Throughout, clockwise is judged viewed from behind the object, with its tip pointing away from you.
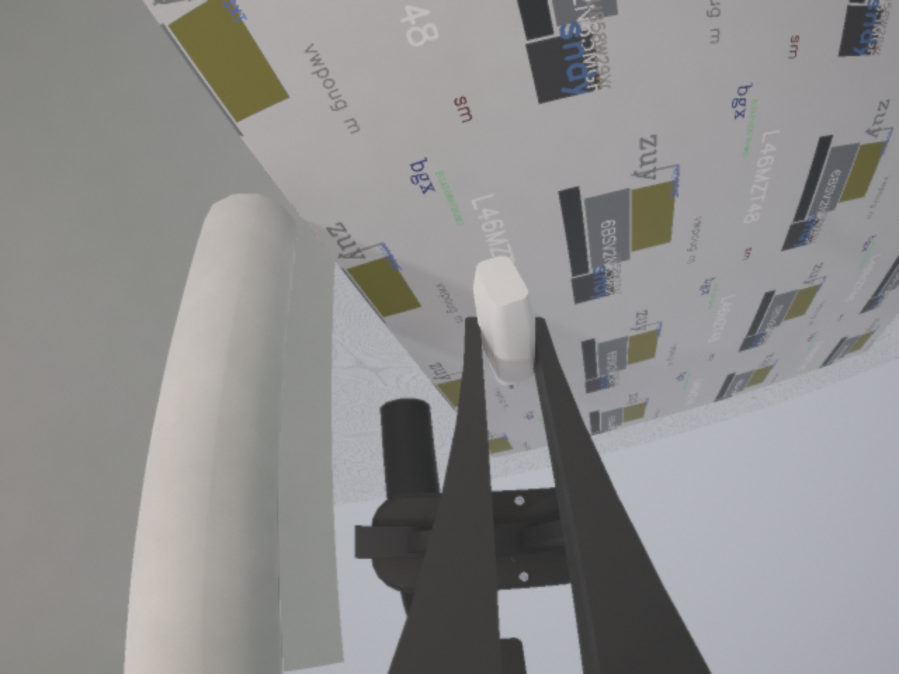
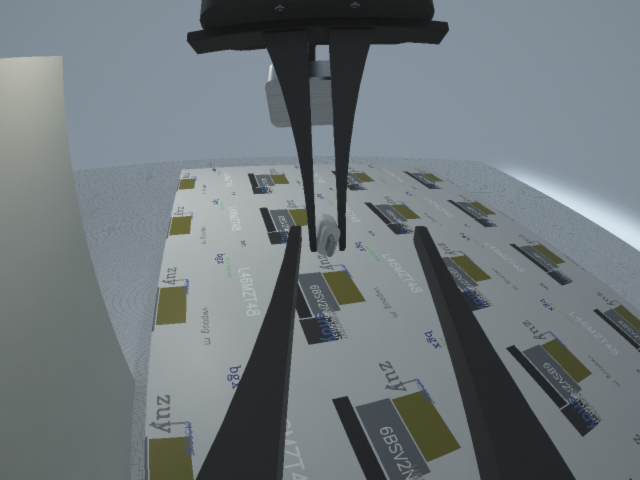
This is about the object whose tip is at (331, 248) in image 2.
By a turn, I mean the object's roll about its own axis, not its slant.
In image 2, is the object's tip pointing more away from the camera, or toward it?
toward
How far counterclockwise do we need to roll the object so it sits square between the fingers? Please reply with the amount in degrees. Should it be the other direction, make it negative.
-18
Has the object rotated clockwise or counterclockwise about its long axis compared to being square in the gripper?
counterclockwise
